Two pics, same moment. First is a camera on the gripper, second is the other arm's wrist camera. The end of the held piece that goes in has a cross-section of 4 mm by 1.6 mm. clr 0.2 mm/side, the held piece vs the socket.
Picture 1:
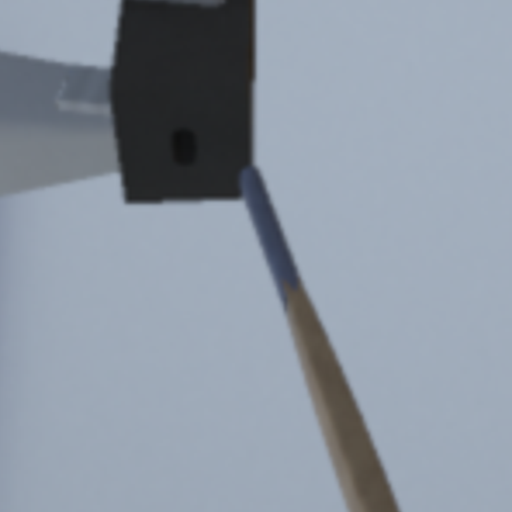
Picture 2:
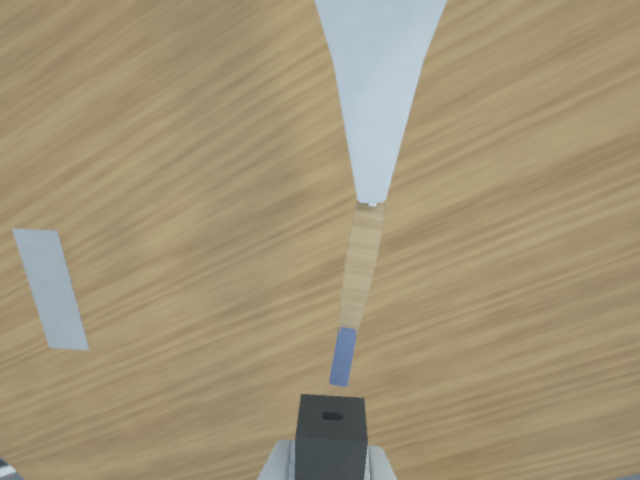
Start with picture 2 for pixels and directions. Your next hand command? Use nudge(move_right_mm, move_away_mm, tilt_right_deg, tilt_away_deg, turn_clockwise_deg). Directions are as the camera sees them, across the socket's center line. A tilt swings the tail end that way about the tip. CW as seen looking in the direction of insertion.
nudge(-0.8, -5.6, -7, -17, 0)
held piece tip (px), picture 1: (250, 180)
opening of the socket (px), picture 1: (184, 147)
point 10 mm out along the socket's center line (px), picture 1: (178, 238)
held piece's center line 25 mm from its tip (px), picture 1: (349, 448)
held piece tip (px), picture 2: (338, 384)
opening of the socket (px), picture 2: (332, 416)
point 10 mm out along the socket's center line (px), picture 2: (334, 375)
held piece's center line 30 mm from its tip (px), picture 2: (363, 244)
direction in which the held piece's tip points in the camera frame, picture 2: [-0.17, 0.98, 0.06]
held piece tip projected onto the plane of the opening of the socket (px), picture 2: (337, 396)
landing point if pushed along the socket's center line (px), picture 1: (250, 153)
